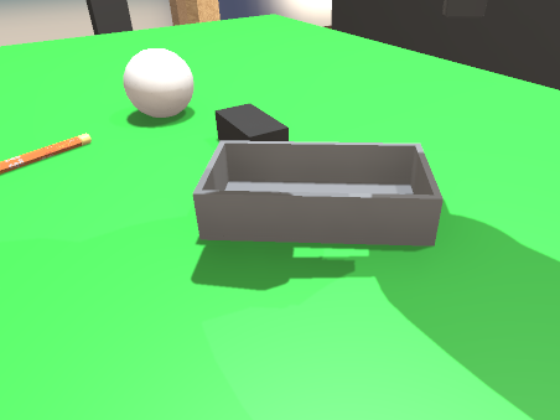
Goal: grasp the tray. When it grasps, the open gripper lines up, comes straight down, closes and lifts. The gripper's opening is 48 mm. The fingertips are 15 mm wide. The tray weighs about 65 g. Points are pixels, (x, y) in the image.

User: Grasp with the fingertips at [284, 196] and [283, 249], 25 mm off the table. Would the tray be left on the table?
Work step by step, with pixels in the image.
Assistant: Way in: clear.
The fingers overlap it by 7 mm from their tips.
Width at the pads: 4 mm
Once gripped, the pads press on it head-on.
Weight: about 65 g
Center of mass: [317, 194], 37 mm horizontally from the middle of where it's gripped
The pads can hold that.
Answer: No
